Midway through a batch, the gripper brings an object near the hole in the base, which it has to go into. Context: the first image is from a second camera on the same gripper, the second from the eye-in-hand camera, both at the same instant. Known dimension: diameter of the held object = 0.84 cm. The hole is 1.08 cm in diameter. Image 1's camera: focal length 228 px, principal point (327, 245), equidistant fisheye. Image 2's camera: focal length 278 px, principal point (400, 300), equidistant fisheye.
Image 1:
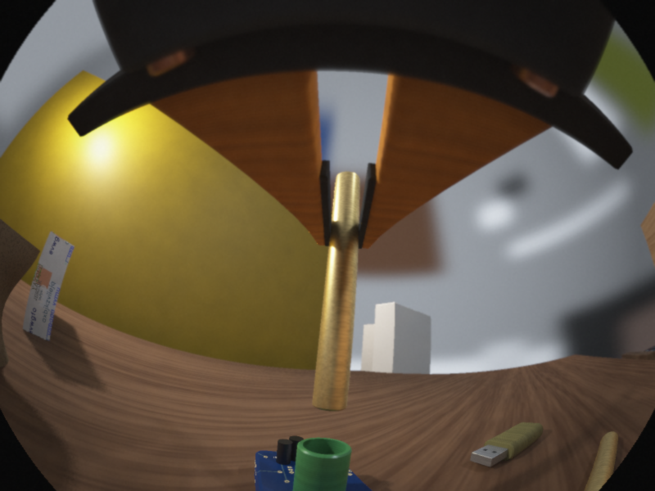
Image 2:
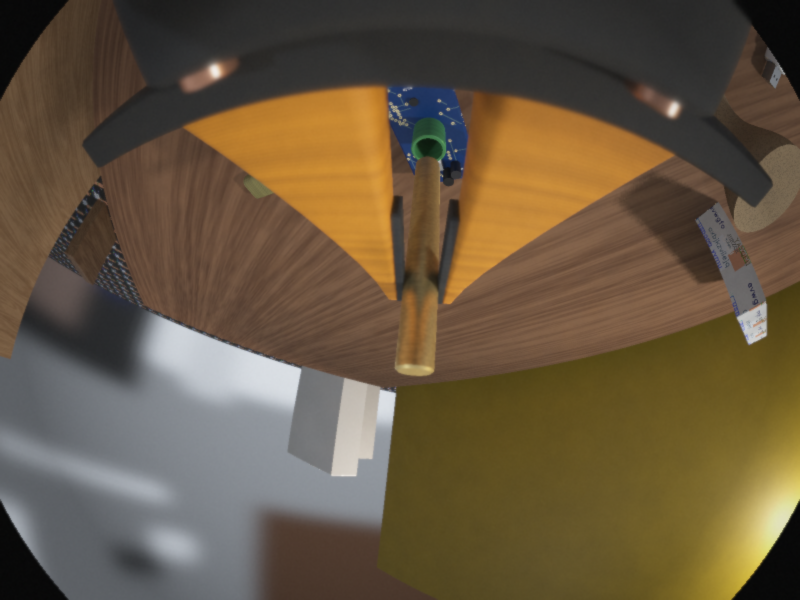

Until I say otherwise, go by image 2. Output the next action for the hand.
It's lined up and straight, so guide it straight in.
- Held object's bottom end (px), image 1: (329, 407)
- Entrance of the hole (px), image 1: (324, 446)
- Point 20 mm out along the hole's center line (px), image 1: (332, 373)
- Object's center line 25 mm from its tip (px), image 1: (338, 311)
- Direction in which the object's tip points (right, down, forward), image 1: [-0.10, 0.89, -0.45]
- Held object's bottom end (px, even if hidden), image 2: (427, 165)
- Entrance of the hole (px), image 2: (428, 149)
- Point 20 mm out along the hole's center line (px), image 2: (427, 180)
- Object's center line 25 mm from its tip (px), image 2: (425, 214)
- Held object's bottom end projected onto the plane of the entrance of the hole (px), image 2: (428, 149)
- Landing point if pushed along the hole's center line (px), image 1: (324, 446)
